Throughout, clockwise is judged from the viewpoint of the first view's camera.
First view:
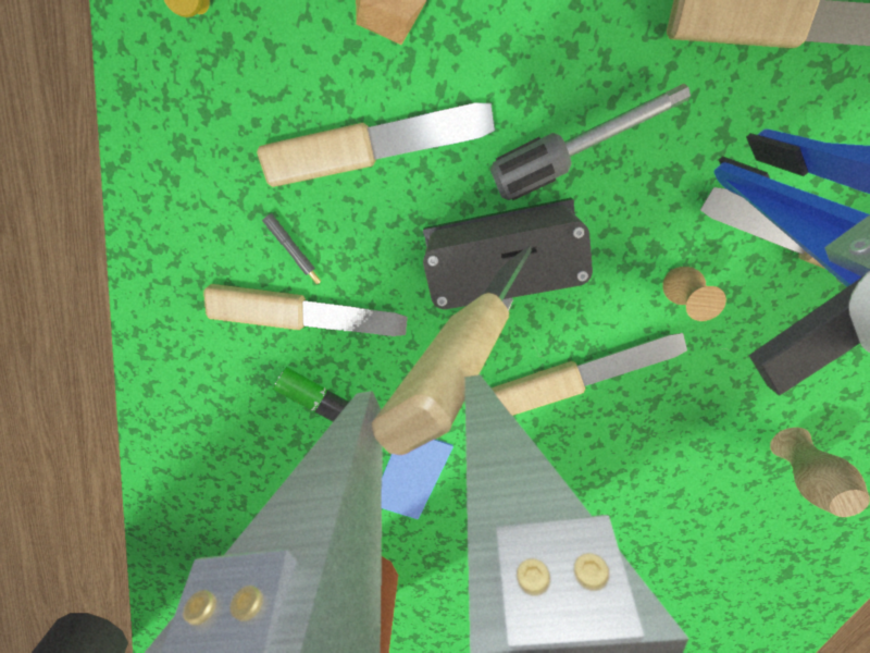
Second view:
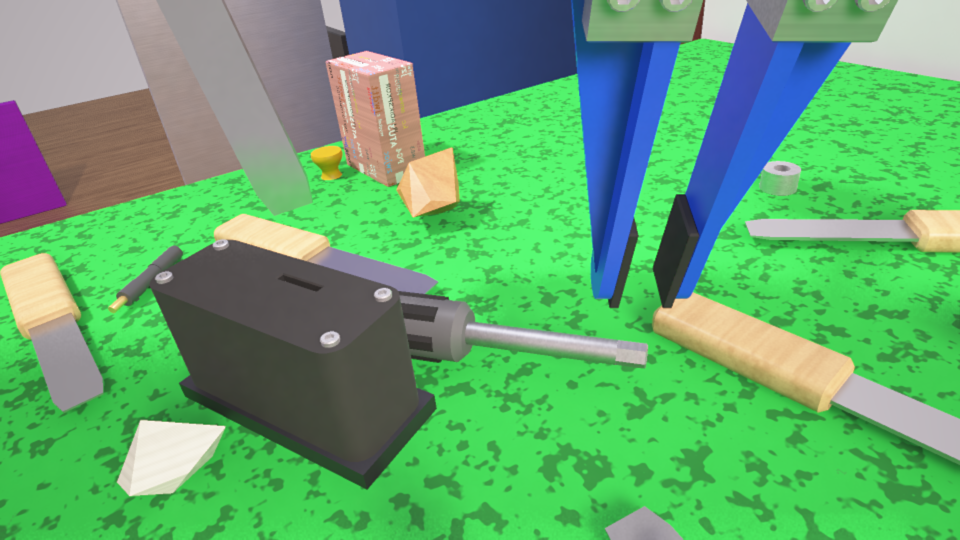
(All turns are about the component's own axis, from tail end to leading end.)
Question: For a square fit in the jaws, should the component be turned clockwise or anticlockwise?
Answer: Clockwise
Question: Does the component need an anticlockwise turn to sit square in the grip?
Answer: No
